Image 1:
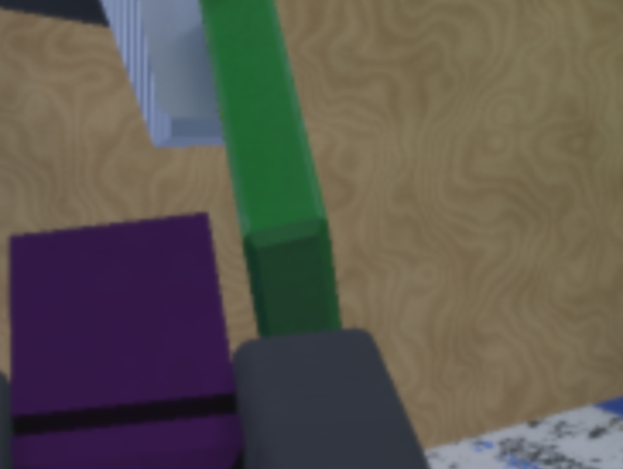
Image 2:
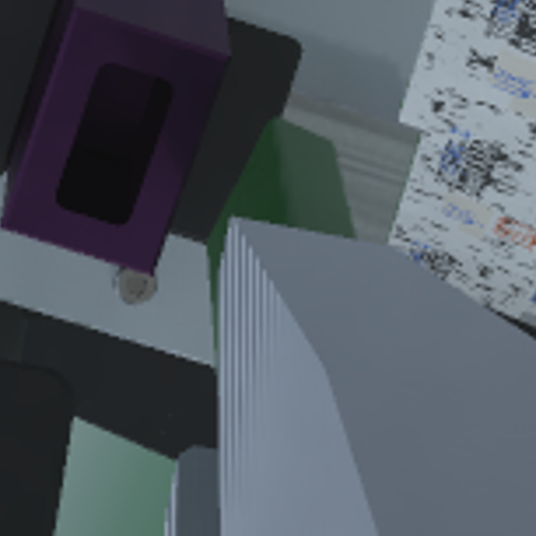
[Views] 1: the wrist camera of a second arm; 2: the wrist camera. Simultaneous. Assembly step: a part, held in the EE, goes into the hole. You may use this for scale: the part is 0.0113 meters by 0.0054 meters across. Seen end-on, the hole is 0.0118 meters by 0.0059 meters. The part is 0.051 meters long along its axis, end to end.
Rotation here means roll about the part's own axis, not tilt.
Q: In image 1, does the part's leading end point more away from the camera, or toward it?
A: Toward
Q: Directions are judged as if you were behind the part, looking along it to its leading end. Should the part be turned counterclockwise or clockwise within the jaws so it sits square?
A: Counterclockwise
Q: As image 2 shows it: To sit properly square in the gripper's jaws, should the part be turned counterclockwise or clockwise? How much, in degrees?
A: Counterclockwise, 14°
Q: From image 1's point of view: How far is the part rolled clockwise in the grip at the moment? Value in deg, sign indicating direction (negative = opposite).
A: -14
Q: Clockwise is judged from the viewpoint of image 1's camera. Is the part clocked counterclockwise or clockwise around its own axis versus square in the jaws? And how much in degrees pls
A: Counterclockwise, 14°
